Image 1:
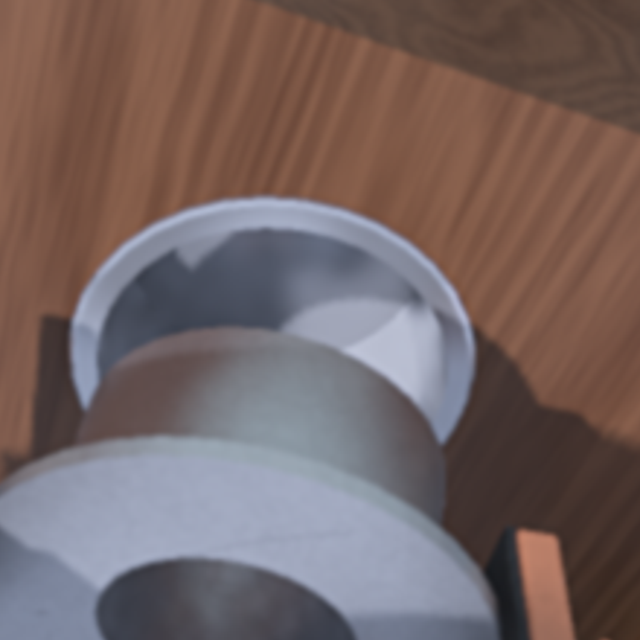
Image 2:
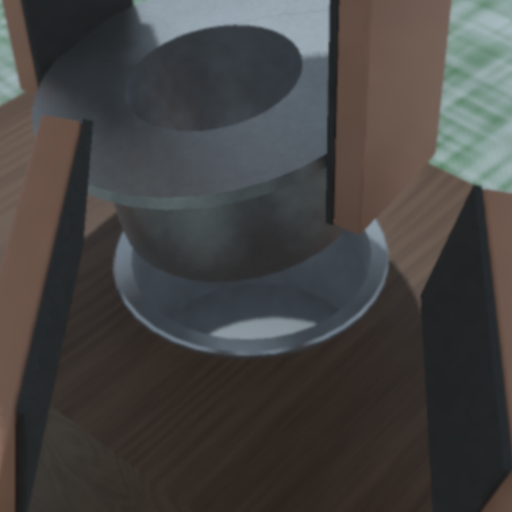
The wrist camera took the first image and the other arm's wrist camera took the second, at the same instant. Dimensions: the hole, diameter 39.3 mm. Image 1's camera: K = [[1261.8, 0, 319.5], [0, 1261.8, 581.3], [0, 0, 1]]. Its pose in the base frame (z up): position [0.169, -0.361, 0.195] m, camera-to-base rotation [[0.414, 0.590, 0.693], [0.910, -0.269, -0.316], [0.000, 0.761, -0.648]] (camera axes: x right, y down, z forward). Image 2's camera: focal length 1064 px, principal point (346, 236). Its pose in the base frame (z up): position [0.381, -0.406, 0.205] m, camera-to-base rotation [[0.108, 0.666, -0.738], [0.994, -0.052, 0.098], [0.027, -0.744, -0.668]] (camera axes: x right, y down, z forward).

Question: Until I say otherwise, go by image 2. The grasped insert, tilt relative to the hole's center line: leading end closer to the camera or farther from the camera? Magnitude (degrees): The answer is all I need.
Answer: farther, 0.9°

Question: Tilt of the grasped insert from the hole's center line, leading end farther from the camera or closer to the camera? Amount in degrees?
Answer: farther, 0.9°

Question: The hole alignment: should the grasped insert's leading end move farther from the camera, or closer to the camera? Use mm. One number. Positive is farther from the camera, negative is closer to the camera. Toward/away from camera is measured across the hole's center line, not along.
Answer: +0.5

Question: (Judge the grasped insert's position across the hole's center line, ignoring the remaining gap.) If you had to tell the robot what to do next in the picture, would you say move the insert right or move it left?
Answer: I'd say move it right.

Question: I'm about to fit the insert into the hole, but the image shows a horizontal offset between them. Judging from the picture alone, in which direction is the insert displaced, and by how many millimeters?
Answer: Left, 0.9 mm.

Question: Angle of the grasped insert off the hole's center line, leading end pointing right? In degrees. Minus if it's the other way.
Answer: +8.9

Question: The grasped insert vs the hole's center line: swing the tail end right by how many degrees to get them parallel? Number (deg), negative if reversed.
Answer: +8.9
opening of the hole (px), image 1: (272, 378)
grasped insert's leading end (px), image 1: (263, 464)
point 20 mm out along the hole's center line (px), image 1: (267, 507)
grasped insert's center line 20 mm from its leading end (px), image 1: (230, 619)
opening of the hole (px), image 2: (252, 250)
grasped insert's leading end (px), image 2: (243, 192)
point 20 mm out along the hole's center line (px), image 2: (247, 154)
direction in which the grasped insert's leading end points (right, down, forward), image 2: [0.13, 0.72, 0.68]
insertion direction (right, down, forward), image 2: [-0.03, 0.74, 0.67]
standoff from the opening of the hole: 13.0 mm
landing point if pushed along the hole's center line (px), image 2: (246, 253)
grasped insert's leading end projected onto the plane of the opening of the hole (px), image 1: (267, 384)

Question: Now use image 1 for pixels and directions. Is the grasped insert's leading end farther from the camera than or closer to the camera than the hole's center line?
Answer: farther

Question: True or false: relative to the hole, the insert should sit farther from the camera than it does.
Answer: False
